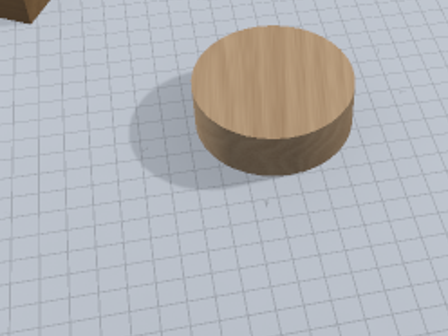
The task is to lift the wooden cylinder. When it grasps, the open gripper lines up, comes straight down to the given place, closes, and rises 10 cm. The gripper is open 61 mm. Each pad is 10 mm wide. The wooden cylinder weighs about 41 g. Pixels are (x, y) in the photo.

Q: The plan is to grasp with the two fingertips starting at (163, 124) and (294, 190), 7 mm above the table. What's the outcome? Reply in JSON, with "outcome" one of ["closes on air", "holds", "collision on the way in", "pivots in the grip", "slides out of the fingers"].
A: {"outcome": "slides out of the fingers"}
